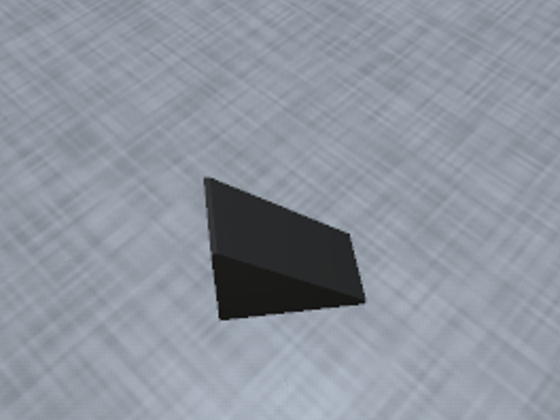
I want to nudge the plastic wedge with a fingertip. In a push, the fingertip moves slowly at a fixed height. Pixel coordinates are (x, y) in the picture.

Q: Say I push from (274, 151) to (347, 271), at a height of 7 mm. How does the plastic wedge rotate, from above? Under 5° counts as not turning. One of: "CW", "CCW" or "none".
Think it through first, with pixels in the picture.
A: In the picture, it goes mostly down.
The center of mass is at (266, 258). Projected to the push's height, it's at (266, 271).
The push's line passes right of the center of mass.
Pushing down, right of the center of mass, turns it clockwise.
Answer: CW
